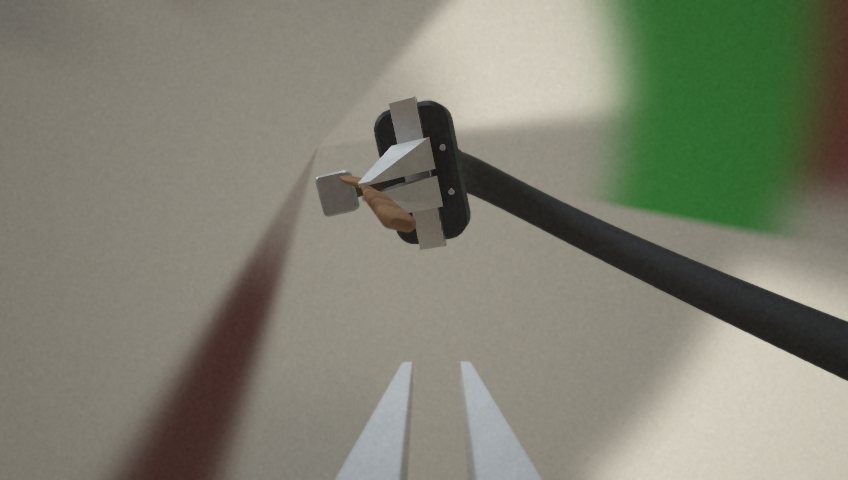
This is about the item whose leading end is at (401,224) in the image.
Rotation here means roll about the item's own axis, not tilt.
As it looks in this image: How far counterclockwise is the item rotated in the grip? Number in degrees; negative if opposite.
-26
